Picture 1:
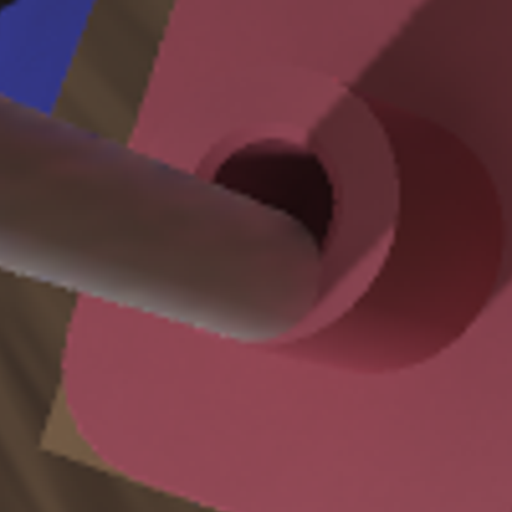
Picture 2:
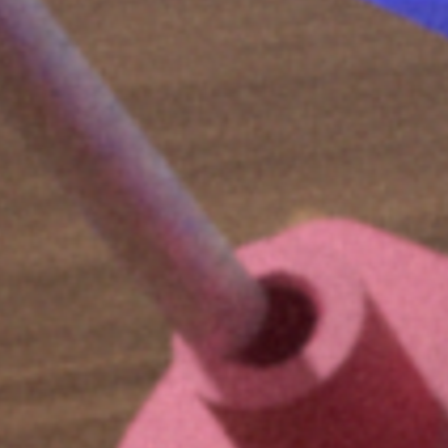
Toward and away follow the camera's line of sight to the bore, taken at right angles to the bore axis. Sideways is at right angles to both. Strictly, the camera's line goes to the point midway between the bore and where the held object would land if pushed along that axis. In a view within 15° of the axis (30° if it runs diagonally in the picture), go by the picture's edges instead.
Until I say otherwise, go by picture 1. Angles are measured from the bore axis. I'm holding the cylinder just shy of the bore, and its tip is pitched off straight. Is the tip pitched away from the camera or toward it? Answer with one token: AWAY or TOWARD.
AWAY
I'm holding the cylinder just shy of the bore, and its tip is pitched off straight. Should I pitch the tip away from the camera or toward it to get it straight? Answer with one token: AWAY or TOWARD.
TOWARD
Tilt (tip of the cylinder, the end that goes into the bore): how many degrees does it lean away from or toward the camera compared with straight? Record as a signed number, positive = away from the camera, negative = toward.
3.4°
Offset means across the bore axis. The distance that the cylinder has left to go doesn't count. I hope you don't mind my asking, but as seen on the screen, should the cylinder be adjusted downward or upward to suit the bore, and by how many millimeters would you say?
Upward, 4.2 mm
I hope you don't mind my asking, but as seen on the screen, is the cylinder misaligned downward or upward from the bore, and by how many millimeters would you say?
Downward, 4.2 mm
